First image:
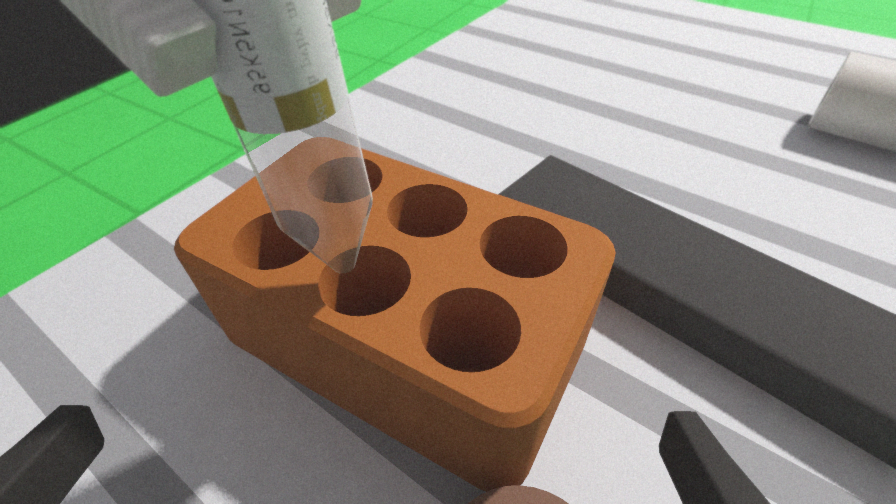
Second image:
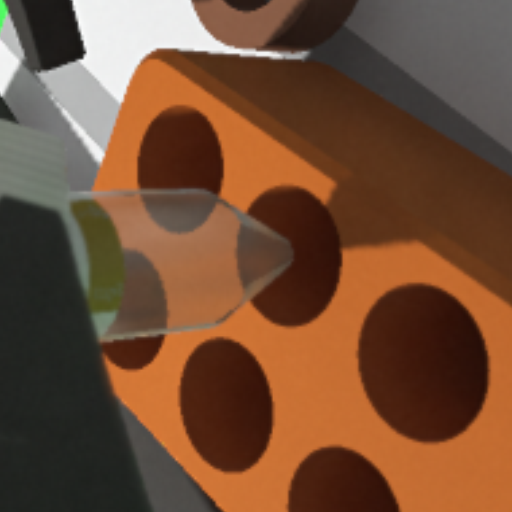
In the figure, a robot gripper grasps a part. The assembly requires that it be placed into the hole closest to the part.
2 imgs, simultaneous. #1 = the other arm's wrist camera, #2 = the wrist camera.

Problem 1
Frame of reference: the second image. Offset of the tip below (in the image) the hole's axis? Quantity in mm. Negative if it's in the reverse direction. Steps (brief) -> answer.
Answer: Tip at x=280, y=253, hole at x=286, y=255
Gap along the axis ≈ 5.2 mm
Pushed straight in, it lands at x=305, y=252
Its miss has a component of 2.7 px up in the image
Scale that way ≈ 6.77 px/mm
Offset = 2.7 / 6.77 = 0.4 mm
Answer: -0.4

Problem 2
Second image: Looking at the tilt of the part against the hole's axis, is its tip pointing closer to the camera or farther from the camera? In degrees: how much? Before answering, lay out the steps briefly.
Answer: Tip at x=280, y=253
30 mm back along its center line: x=127, y=263
If it were straight, that would be at x=118, y=259
The difference has a component of 8.0 px closer to the camera
At about 4.86 px/mm, that's 8.0 / 4.86 = 1.6 mm
Its rear end leans asin(1.6 / 30) = 3° that way, so its tip points farther from the camera
Answer: Farther, 3°

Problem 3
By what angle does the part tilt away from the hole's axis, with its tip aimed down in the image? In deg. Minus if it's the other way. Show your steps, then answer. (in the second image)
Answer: Tip at x=280, y=253
30 mm back along its center line: x=127, y=263
If it were straight, that would be at x=118, y=259
The difference has a component of 4.7 px down in the image
At about 7.69 px/mm, that's 4.7 / 7.69 = 0.6 mm
Its rear end leans asin(0.6 / 30) = 1° that way, so its tip points up in the image
Answer: -1

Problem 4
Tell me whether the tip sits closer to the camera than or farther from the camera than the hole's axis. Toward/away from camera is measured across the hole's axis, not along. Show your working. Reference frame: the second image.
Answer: The second image: tip at x=280, y=253, hole at x=286, y=255
The first image: tip at x=344, y=265, hole at x=364, y=278
Let g be the gap along the axis, d the offset away from the second image's camera, and s the offset downward in the second image
s ≈ -0.4 mm
In the second image it looks 0.9 mm out along the axis: 0.69 g + 0.72 d = 0.9
In the first image it looks -3.7 mm across the axis (right is positive): 0.97 d + 0.23 s = -3.7
Solving: g = 5.2 mm, d = -3.7 mm
Answer: Closer

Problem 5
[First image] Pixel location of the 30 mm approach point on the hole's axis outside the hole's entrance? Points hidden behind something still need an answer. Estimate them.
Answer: x=341, y=172

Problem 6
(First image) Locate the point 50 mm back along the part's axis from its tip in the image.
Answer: x=266, y=34

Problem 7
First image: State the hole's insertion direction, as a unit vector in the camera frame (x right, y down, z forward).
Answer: [0.02, 0.69, 0.72]

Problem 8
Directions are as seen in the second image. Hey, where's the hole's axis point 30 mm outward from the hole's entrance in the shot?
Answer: x=131, y=262

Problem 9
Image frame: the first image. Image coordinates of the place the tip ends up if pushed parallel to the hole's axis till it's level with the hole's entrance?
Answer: x=348, y=280
